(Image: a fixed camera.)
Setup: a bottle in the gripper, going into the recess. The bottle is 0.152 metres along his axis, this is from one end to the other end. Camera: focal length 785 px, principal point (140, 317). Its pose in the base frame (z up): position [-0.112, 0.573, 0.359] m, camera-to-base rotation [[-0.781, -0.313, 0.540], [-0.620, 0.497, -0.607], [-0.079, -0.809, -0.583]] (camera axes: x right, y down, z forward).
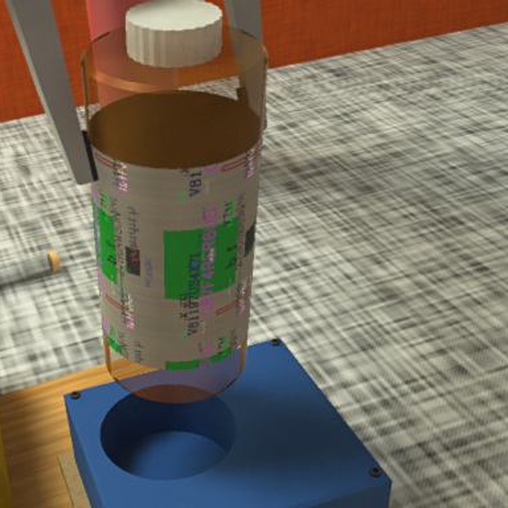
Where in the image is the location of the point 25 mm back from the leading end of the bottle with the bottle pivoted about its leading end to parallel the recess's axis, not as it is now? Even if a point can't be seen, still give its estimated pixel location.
(172, 310)

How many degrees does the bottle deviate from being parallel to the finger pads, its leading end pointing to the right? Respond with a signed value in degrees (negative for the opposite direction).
-1

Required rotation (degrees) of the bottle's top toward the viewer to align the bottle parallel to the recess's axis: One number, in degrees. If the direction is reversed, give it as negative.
-4

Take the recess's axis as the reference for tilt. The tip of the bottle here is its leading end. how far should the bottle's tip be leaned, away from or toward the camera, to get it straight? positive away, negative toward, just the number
-4°

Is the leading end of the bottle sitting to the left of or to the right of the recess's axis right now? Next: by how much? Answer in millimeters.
6 mm right

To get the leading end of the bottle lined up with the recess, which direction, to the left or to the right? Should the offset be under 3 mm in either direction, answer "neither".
left

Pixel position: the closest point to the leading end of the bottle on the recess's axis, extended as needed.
(161, 355)

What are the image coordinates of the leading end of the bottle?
(175, 355)

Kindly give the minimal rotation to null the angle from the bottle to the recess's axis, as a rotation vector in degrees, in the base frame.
[1, 4, 0]

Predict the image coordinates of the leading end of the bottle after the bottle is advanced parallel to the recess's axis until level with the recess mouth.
(180, 428)

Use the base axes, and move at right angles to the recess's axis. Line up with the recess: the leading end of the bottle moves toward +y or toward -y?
+y

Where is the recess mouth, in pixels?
(167, 428)

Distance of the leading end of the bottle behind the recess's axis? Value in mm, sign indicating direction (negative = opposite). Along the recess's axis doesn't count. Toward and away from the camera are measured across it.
-1

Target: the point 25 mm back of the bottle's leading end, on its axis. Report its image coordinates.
(175, 312)

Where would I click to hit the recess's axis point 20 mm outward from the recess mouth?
(165, 398)

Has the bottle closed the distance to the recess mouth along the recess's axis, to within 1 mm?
no

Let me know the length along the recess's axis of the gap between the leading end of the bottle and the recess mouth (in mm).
46

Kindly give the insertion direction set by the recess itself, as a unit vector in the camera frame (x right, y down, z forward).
[0.08, 0.81, 0.58]

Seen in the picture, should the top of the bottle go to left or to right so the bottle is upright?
left

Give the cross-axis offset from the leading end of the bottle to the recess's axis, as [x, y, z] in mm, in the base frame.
[5.0, 3.4, 0.0]
